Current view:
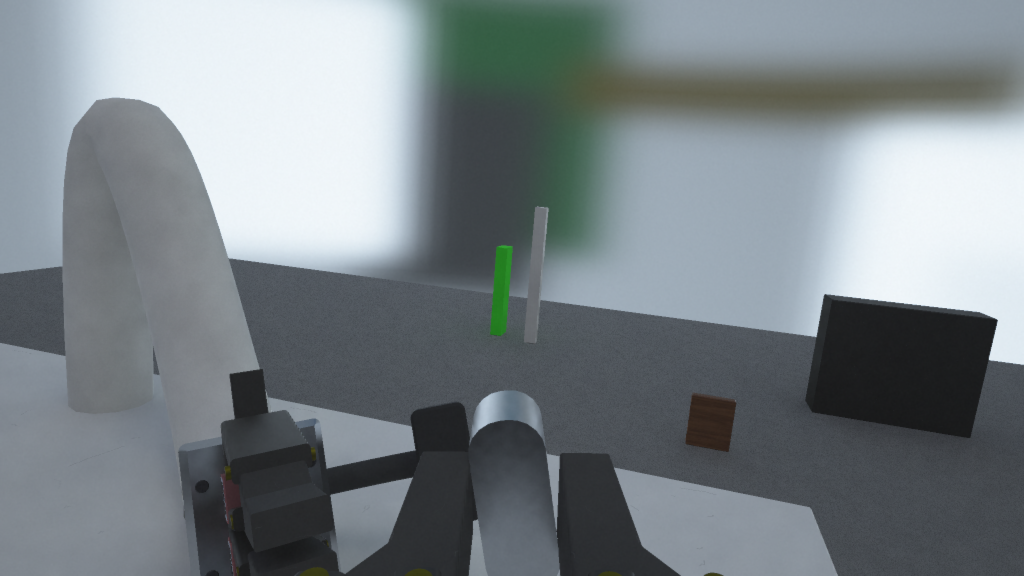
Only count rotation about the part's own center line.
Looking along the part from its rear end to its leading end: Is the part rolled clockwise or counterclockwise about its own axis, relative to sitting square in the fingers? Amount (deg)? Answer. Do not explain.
8 degrees counterclockwise
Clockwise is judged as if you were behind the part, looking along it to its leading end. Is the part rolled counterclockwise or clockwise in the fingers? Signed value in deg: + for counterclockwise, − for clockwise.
8
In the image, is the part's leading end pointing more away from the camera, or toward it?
away
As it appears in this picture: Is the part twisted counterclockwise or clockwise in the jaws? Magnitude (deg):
8 degrees counterclockwise
